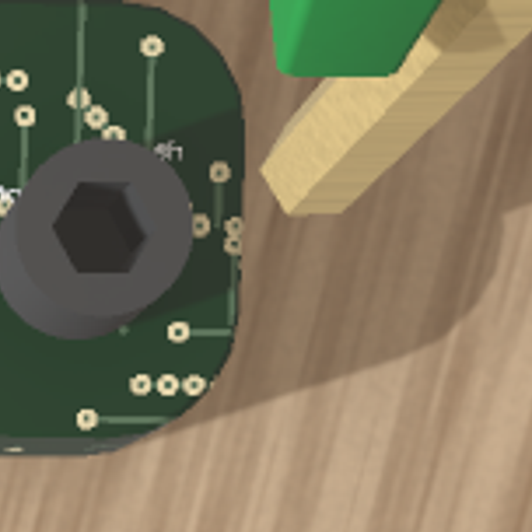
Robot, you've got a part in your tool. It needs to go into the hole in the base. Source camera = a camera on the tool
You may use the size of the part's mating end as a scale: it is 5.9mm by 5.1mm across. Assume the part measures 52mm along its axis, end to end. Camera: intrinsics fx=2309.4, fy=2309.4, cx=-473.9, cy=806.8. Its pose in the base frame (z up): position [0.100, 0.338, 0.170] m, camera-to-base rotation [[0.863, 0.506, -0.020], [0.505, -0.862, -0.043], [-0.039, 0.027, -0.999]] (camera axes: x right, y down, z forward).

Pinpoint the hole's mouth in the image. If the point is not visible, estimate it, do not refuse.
(104, 227)

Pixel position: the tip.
(312, 170)

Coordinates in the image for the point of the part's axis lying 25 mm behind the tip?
(454, 17)

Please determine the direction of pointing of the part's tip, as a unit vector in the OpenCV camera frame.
[0.08, 0.00, 1.00]

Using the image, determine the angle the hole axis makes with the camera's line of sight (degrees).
17 deg

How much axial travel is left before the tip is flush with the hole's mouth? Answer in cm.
1.12 cm

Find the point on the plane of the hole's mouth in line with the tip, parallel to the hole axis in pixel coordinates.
(256, 216)

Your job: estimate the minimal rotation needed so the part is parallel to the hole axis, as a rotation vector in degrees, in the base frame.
[0, 3, 0]

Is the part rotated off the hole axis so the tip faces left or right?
right

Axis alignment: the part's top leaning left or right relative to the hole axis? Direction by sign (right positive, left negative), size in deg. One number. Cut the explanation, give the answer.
-2

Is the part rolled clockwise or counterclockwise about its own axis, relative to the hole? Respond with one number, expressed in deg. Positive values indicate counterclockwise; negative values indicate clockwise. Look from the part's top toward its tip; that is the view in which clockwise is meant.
1

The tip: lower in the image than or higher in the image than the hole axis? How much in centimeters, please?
higher, 0.06 cm

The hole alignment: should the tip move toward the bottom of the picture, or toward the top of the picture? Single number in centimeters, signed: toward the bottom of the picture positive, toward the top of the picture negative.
0.06

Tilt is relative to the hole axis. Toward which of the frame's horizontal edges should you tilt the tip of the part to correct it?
Toward the top edge

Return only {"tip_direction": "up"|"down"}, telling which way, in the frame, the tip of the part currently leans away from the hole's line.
{"tip_direction": "down"}

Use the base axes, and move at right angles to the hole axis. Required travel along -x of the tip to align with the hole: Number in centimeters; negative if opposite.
0.76

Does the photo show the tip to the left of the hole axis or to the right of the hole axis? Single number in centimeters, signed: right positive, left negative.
0.92
